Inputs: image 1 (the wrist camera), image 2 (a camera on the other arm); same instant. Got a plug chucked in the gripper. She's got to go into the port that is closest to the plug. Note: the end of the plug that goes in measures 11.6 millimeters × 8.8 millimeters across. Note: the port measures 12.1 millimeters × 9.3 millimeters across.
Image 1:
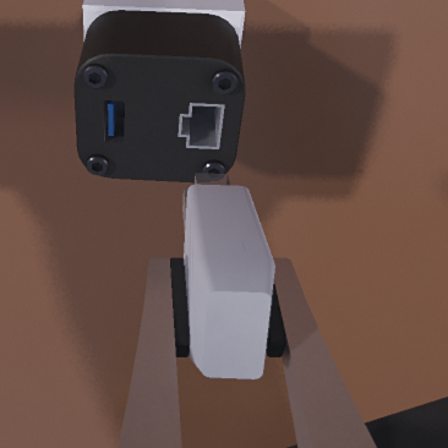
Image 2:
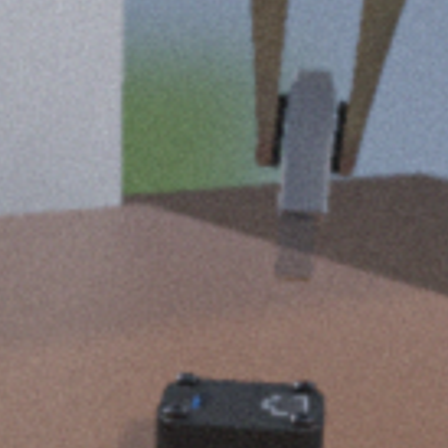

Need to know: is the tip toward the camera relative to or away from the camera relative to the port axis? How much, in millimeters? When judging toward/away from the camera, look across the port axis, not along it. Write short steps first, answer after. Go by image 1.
Image 1: tip at [209, 198], port at [204, 126]
Image 2: tip at [297, 279], port at [289, 405]
Let g be the gap along the axis, d the offset away from image 1's camera, and s the offset to the right in image 1
s ≈ 0.3 mm
In image 1 it looks 15.1 mm out along the axis: 0.57 g + 0.82 d = 15.1
In image 2 it looks 30.9 mm out along the axis: 0.95 g - 0.31 d + 0.04 s = 30.9
Solving: g = 31.4 mm, d = -3.4 mm
=> 3.4 mm toward
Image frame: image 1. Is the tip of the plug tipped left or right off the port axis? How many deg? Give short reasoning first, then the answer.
Tip at [209, 198]
30 mm back along its center line: [222, 269]
If it were straight, that would be at [214, 312]
The difference has a component of 9.8 px right
At about 5.96 px/mm, that's 9.8 / 5.96 = 1.6 mm
Its rear end leans asin(1.6 / 30) = 3° that way, so its tip points left
=> 3 degrees left
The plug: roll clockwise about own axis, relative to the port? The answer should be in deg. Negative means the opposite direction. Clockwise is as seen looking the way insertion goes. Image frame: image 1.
-1
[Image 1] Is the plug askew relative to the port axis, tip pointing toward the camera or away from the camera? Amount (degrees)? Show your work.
Tip at [209, 198]
30 mm back along its center line: [222, 269]
If it were straight, that would be at [214, 312]
The difference has a component of 36.4 px toward the camera
At about 3.94 px/mm, that's 36.4 / 3.94 = 9.2 mm
Its rear end leans asin(9.2 / 30) = 18° that way, so its tip points away from the camera
=> 18 degrees away
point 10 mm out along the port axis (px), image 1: [205, 150]
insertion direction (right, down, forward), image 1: [0.06, -0.63, 0.77]
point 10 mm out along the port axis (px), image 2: [291, 367]
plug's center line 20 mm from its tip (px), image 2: [303, 197]
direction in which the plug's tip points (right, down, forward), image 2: [-0.08, 1.00, 0.05]
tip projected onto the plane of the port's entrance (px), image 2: [289, 401]
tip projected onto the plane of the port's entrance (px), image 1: [205, 115]
